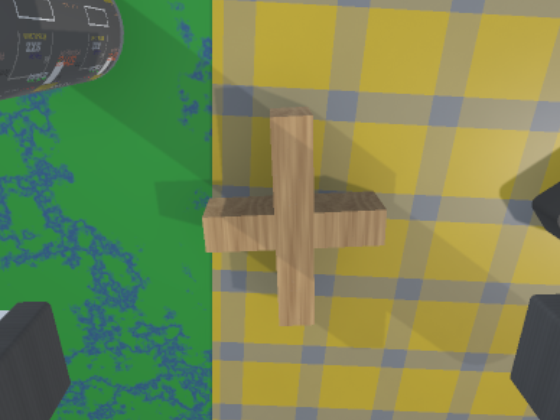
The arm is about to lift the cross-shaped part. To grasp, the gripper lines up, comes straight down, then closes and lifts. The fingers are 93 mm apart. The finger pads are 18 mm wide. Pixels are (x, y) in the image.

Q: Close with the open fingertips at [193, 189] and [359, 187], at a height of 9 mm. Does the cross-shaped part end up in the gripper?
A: No
